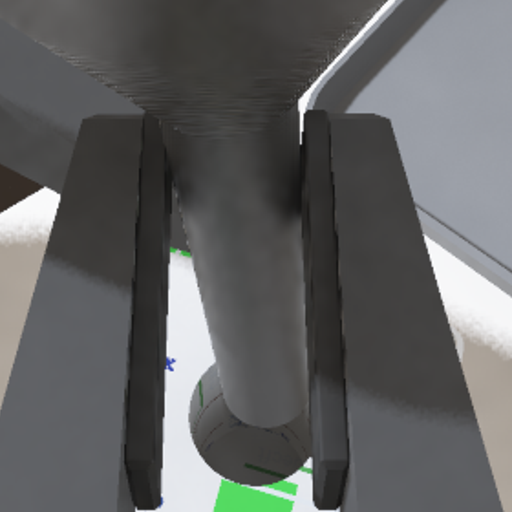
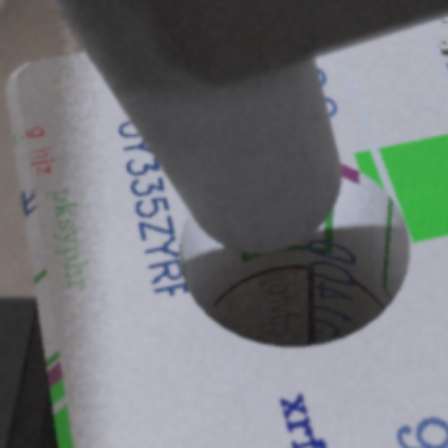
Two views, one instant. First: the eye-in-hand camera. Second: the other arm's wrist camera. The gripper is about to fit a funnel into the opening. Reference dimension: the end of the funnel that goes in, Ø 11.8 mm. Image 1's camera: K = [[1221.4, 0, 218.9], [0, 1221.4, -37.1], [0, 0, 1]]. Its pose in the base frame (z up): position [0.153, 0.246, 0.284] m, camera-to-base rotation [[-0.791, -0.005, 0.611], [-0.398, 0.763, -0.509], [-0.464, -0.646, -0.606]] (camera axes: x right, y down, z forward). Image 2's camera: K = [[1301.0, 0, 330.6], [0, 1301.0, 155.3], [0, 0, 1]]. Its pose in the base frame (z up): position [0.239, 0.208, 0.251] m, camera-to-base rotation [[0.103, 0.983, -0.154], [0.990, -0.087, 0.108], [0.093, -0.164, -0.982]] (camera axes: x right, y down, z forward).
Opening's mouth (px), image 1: (255, 415)
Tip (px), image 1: (266, 385)
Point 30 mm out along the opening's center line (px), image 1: (258, 323)
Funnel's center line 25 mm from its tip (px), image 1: (247, 246)
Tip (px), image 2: (263, 179)
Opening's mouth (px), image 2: (294, 246)
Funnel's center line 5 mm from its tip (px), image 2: (247, 141)
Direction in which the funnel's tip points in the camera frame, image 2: [0.14, 0.45, 0.88]
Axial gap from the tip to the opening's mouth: 7 mm
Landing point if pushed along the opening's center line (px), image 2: (267, 241)
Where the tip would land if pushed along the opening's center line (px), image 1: (265, 403)

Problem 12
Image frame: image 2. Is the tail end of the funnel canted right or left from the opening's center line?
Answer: Left

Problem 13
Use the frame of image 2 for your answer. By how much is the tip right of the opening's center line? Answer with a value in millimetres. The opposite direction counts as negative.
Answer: -2

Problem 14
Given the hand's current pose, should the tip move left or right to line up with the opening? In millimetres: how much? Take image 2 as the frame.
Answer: 2 mm right

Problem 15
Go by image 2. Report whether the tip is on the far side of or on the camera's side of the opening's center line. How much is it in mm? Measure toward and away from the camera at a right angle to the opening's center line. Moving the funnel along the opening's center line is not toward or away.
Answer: 0 mm

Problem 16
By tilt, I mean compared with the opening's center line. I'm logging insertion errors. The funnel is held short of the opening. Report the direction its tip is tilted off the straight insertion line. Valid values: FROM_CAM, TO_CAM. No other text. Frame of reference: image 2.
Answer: FROM_CAM

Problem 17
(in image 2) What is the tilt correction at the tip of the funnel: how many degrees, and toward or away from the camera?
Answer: 11° toward the camera

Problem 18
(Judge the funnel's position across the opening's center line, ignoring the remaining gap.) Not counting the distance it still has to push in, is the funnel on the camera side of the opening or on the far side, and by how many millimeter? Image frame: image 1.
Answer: On the far side, 1 mm.

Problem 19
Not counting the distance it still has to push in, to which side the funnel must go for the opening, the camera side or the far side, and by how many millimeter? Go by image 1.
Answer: To the camera side, 1 mm.
